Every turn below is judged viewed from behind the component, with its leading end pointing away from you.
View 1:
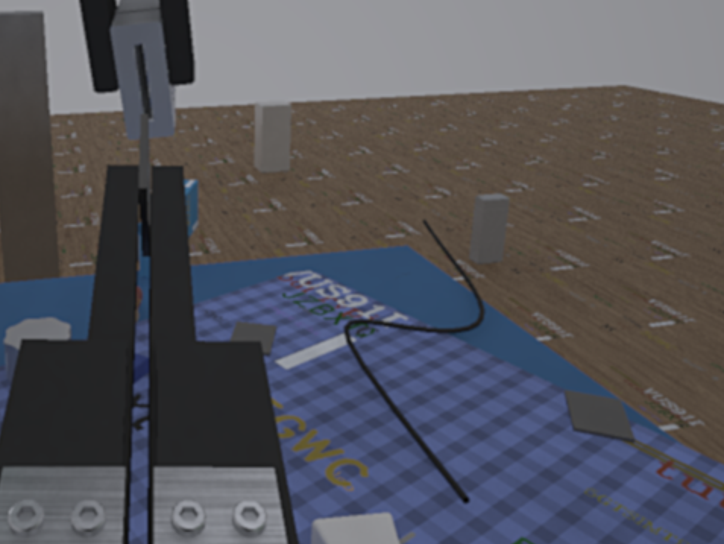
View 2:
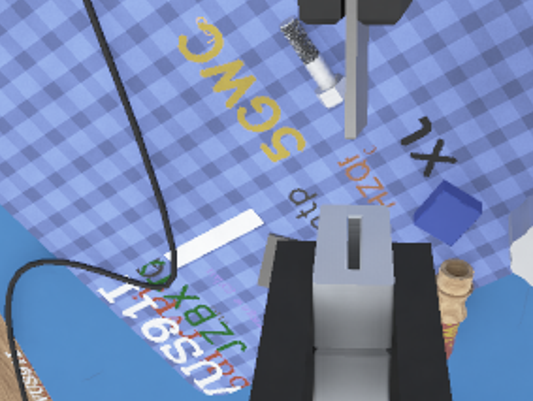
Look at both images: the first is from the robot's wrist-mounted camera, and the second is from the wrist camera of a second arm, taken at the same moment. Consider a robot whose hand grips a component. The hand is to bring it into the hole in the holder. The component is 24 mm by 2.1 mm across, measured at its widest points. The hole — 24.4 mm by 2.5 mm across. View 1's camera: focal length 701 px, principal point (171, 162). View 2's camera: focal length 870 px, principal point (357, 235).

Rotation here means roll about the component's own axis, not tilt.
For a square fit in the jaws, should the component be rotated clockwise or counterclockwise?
clockwise
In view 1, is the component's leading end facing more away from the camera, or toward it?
away
